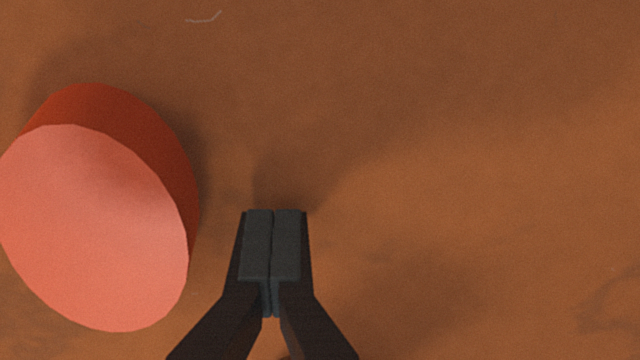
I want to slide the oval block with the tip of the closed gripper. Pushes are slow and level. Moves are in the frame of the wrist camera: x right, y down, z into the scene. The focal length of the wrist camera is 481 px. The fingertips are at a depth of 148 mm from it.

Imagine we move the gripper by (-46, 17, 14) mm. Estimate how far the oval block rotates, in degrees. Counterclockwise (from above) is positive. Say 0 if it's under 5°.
-33
